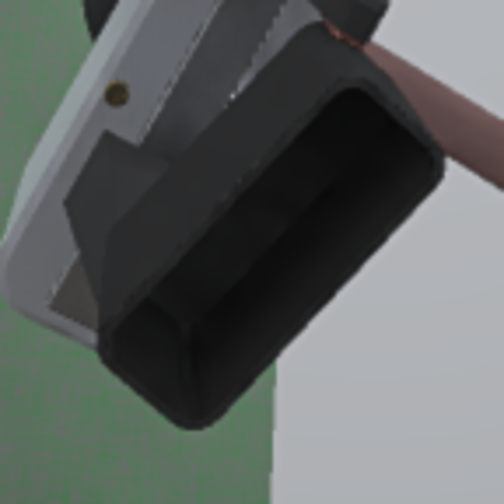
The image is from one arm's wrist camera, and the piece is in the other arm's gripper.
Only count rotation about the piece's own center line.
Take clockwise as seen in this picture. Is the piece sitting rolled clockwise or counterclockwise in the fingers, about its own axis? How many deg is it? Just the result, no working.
14° clockwise
